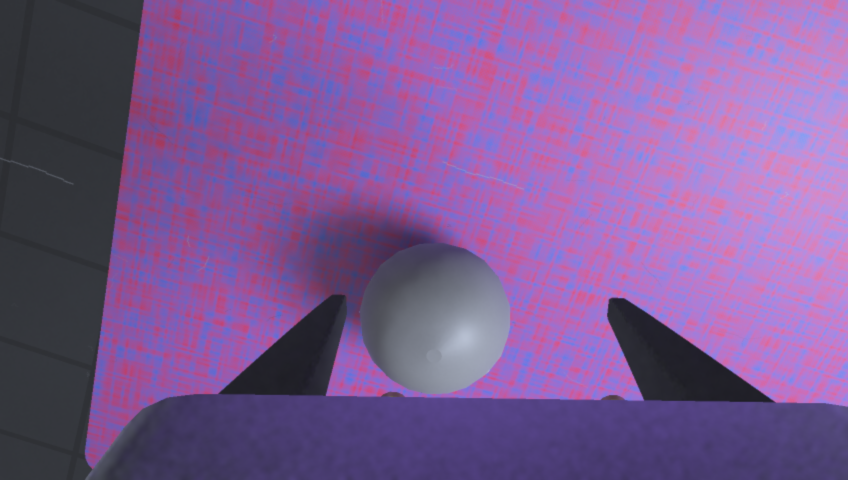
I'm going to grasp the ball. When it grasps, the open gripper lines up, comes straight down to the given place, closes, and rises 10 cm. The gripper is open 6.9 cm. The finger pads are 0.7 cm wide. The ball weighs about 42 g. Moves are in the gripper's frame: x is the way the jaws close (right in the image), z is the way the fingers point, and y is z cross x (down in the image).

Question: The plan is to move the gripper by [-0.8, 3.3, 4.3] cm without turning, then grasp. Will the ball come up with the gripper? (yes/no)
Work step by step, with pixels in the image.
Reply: Open fingertips: [345, 333] and [544, 336]
Their height above the table: 2.7 cm
Way in: clear.
The fingers overlap it by 2.5 cm from their tips.
Width at the pads: 5.0 cm
Once gripped, the pads press on it about 10° from head-on.
Weight: about 42 g
Center of mass: [434, 317], 0.6 cm horizontally from the middle of where it's gripped
The pads can hold that.
Answer: yes

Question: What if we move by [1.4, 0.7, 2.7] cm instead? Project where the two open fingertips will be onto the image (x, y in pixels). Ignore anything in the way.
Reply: [405, 288] and [630, 290]

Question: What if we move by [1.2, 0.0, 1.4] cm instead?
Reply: [396, 283] and [638, 285]

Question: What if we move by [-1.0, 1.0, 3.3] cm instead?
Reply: [332, 287] and [548, 289]
